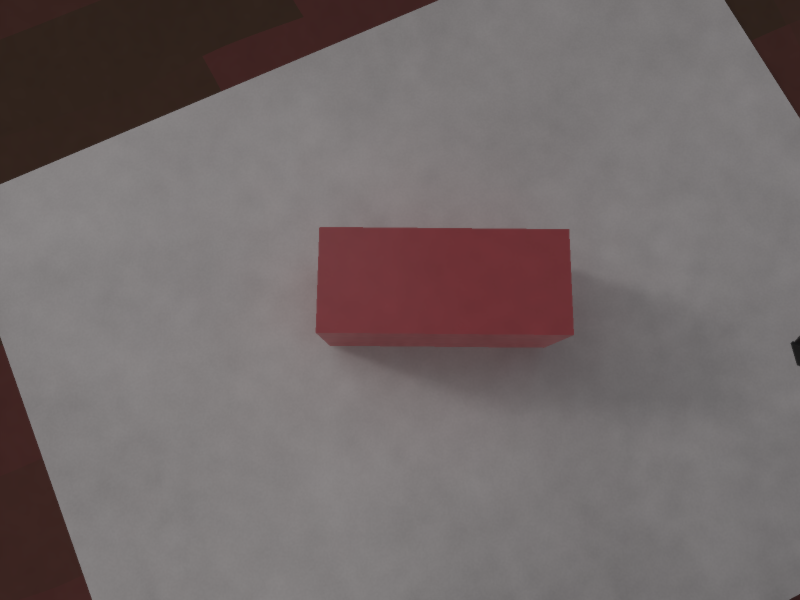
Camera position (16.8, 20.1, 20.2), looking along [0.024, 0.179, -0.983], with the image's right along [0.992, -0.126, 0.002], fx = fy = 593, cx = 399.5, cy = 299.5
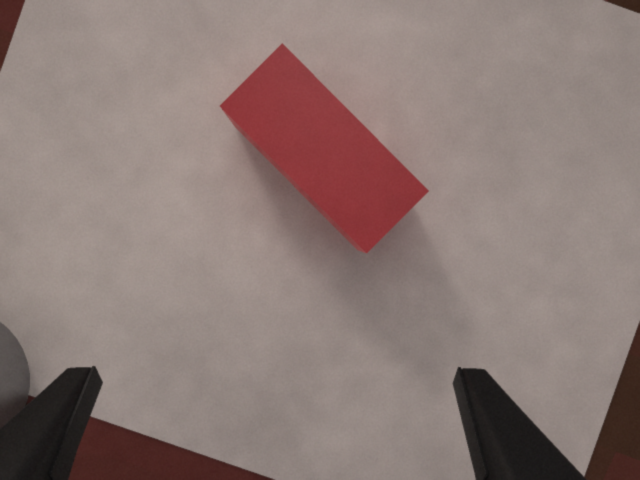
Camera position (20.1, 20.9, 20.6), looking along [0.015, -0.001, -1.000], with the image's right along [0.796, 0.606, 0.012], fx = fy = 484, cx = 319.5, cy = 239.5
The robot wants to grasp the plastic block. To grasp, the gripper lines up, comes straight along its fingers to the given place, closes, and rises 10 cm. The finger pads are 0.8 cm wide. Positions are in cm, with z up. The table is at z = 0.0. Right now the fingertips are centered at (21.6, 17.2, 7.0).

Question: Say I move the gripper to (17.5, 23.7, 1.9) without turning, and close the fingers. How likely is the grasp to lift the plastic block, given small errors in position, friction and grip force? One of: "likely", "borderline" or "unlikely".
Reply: likely

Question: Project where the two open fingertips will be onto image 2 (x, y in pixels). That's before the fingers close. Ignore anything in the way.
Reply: (175, 134) and (434, 137)

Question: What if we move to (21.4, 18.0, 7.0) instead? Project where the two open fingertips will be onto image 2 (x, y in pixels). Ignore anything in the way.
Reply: (109, 344) and (465, 345)

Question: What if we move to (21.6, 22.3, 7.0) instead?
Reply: (209, 228) and (564, 230)

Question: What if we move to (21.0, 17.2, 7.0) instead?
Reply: (81, 360) and (437, 361)

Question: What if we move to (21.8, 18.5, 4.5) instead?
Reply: (163, 322) and (462, 323)

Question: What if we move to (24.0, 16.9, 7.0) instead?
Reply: (162, 432) and (516, 433)

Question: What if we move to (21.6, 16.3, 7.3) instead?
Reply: (75, 402) and (438, 403)

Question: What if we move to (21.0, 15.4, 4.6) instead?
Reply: (83, 383) and (386, 383)

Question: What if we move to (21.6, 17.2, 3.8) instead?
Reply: (140, 347) and (428, 348)
